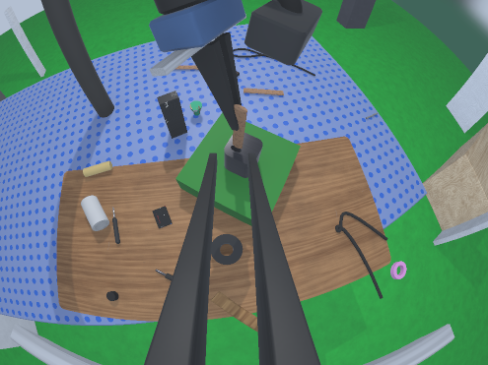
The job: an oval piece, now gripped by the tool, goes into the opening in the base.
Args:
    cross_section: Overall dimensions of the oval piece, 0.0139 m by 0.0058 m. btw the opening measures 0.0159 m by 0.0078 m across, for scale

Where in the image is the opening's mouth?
(236, 148)
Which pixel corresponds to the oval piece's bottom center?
(237, 145)
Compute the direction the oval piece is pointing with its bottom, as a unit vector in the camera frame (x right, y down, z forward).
[-0.01, 0.44, 0.90]
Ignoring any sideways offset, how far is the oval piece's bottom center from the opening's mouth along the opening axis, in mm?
Unclear at this size: probably 0 to 14 mm. A closer look would help.
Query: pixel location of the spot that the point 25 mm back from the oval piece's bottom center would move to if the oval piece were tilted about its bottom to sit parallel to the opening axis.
(238, 135)
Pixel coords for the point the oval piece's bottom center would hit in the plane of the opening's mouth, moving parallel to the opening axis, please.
(237, 149)
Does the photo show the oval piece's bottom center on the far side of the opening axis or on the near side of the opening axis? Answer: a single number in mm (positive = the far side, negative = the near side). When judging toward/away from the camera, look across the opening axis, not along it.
-0.6
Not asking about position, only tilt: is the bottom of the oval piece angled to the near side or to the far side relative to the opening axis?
Far side
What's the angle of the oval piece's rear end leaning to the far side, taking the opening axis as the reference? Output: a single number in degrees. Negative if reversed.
-7
